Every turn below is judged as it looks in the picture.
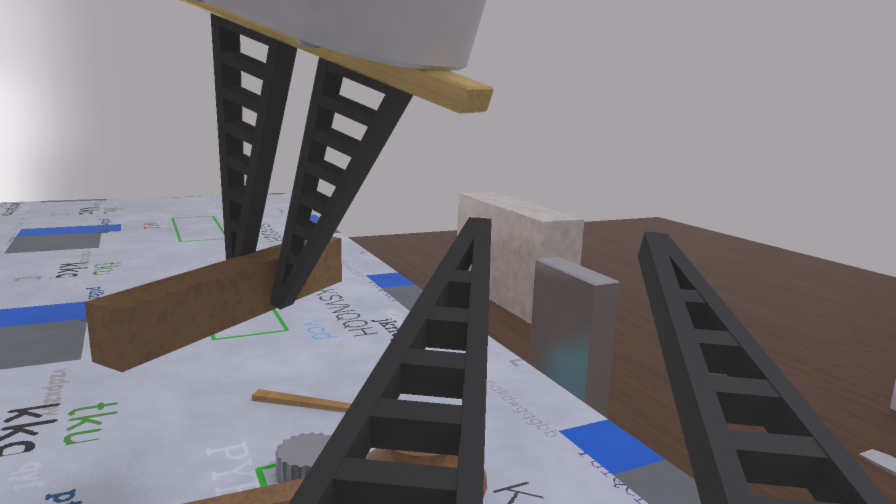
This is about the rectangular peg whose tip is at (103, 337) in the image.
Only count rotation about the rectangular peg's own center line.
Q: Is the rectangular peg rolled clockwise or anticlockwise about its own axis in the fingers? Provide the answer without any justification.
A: anticlockwise
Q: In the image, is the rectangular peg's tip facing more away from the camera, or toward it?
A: toward
